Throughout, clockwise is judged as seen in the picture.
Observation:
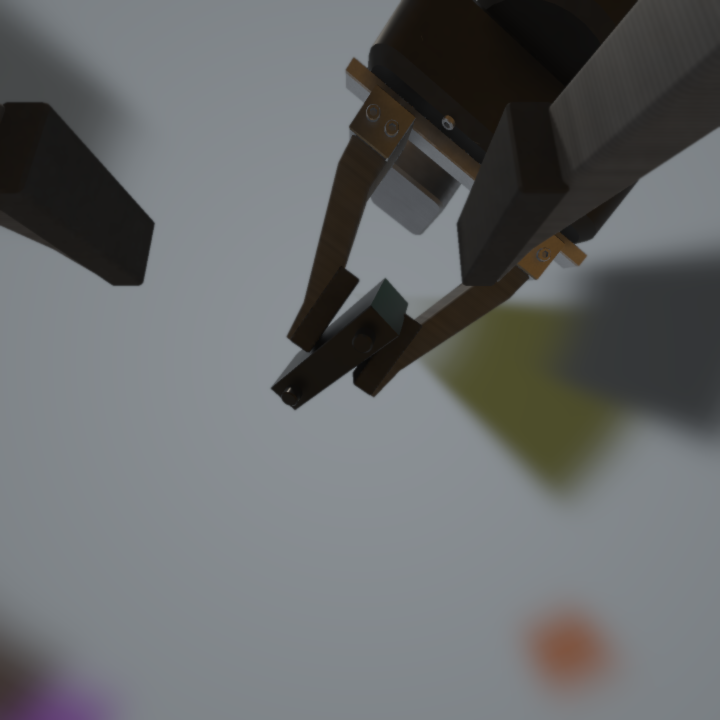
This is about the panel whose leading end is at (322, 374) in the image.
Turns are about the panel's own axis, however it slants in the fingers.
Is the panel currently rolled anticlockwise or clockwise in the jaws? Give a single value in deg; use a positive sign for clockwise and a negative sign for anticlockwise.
+11.9
